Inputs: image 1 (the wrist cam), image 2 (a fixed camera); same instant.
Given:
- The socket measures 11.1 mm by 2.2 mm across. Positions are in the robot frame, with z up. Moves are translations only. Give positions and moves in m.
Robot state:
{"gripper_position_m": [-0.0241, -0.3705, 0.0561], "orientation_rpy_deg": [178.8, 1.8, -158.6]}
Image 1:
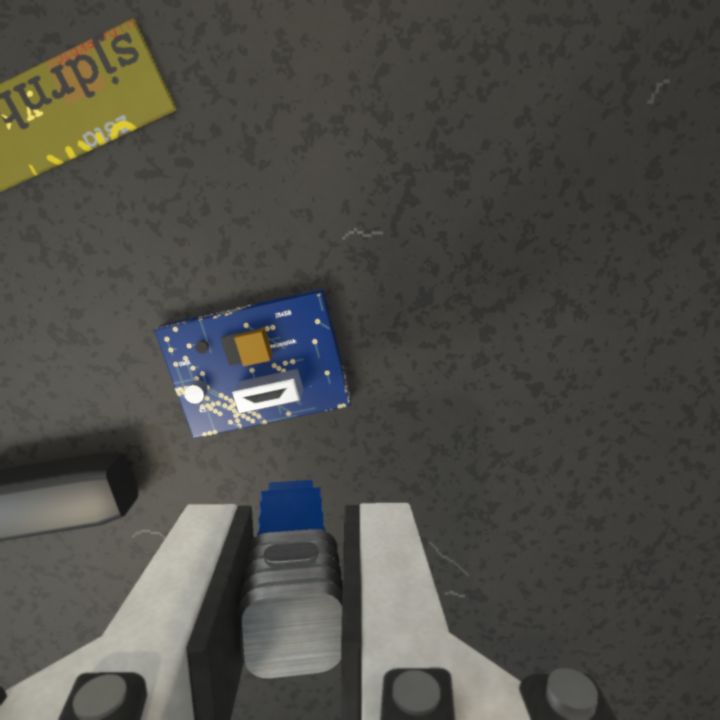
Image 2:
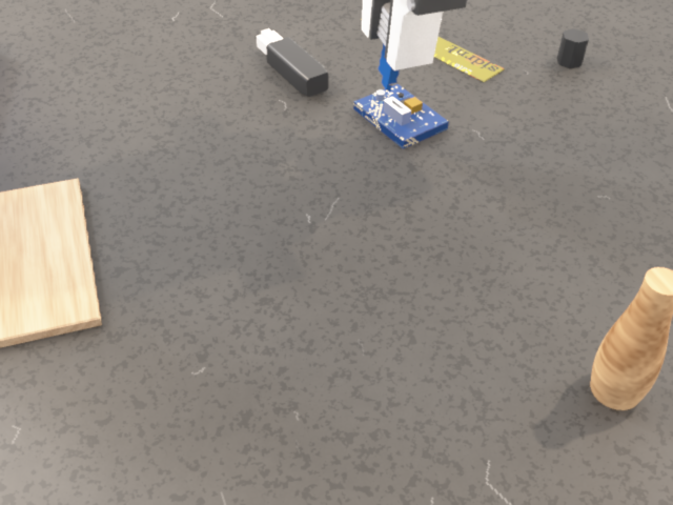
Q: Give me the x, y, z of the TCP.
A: [-0.0241, -0.3705, 0.0561]
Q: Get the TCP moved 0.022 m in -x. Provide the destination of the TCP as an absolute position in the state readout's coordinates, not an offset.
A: [-0.0461, -0.3705, 0.0561]
